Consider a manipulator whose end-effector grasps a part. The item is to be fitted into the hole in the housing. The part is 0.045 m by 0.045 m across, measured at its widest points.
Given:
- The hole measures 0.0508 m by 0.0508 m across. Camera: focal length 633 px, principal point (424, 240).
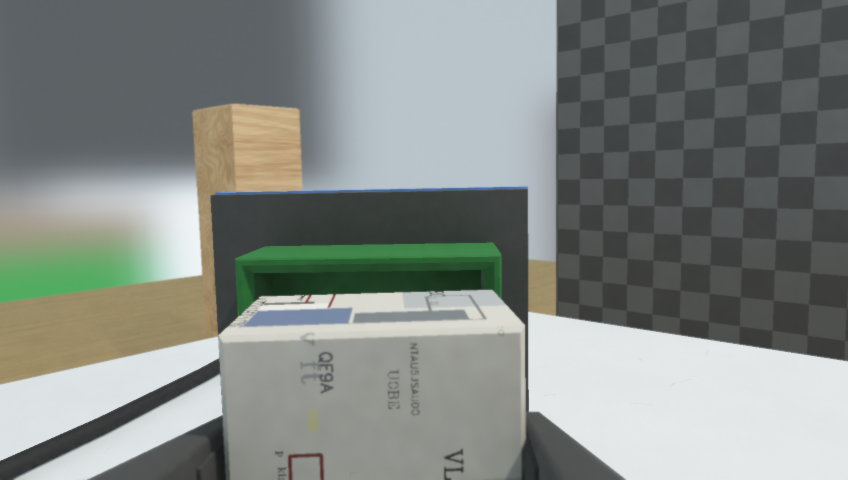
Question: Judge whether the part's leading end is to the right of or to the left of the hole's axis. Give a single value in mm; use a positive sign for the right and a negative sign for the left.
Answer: 3.1
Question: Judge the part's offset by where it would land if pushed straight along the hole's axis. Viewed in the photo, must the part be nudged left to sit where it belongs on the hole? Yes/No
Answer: Yes
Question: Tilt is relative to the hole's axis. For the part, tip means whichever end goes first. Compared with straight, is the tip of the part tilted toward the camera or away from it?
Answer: The tip is tilted 2° away from the camera.
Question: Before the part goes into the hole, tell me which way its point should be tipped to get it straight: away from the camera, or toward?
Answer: Toward
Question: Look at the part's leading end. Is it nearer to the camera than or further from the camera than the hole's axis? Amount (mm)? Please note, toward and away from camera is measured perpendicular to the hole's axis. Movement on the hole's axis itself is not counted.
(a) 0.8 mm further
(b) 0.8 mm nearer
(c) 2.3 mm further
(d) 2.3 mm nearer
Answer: d
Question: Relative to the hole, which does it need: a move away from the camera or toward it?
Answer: away
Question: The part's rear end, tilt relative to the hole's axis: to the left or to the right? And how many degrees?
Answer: 5 degrees right
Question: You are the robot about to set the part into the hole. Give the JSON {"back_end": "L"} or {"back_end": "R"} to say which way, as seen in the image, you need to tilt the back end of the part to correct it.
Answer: {"back_end": "L"}
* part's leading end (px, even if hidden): (380, 403)
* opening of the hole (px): (370, 386)
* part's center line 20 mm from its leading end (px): (378, 446)
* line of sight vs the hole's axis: 20 degrees
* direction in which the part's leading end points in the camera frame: [-0.06, -0.10, 0.99]
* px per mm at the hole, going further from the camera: 4.4
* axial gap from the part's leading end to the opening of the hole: 13.5 mm
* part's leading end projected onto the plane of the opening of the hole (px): (386, 381)
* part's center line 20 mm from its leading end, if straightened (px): (368, 447)
